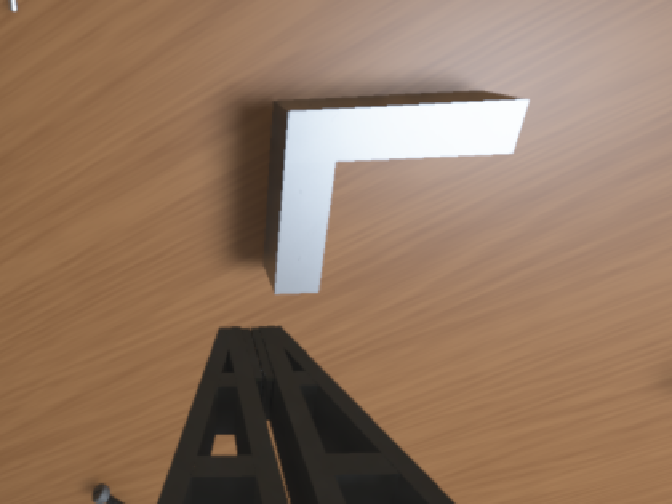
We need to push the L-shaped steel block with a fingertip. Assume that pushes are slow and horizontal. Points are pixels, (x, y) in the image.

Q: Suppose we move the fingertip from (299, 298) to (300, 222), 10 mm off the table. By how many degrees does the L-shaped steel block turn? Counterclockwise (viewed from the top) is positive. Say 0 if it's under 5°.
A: -10

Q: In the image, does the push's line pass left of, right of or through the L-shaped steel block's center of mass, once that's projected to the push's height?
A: Left of it

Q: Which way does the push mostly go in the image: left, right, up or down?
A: up
